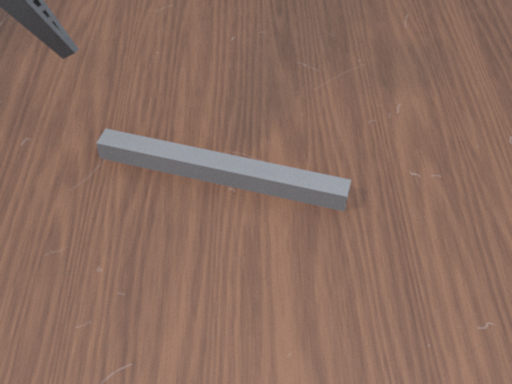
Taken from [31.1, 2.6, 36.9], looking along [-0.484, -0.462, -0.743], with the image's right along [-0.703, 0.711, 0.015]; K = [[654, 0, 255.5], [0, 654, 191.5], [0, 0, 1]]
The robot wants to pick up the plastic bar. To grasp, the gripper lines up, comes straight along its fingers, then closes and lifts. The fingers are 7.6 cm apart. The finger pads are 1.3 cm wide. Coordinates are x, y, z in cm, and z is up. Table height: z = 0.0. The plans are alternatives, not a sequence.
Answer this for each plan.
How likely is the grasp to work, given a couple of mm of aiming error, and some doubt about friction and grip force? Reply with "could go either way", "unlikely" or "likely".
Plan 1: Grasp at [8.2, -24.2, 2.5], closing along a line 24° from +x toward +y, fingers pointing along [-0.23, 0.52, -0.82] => unlikely
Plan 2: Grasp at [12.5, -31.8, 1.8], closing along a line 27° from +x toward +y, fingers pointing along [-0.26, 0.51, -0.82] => could go either way
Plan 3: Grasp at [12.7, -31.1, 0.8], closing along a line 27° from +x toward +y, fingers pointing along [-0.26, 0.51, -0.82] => likely
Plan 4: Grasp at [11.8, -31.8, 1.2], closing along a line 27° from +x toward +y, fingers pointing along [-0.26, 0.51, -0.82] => likely
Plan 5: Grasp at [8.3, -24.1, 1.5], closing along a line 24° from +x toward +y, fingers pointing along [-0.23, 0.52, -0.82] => likely
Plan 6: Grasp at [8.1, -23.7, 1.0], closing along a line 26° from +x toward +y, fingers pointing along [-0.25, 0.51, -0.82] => likely
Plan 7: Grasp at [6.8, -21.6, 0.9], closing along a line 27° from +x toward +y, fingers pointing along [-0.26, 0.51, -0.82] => likely
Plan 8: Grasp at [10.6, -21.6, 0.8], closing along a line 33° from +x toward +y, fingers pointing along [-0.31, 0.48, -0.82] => unlikely
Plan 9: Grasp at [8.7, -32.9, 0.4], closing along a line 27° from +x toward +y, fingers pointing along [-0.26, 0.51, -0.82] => unlikely
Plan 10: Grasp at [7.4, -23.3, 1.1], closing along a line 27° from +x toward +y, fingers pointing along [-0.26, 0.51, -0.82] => likely
